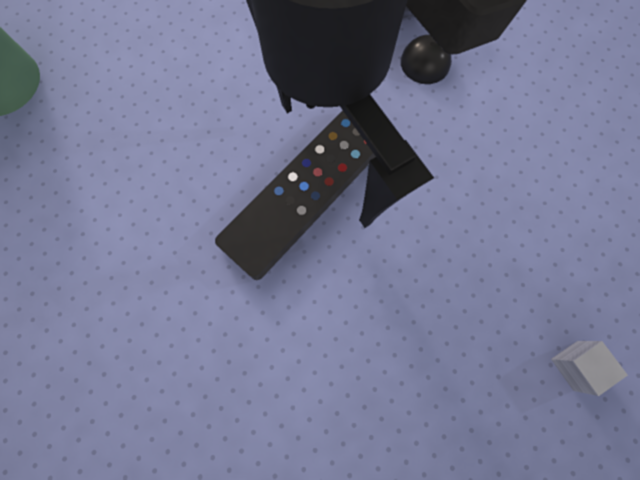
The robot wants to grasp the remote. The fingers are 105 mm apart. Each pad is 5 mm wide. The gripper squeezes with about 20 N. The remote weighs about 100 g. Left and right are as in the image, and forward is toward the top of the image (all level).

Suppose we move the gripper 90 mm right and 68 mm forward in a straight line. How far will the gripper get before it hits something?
All the way
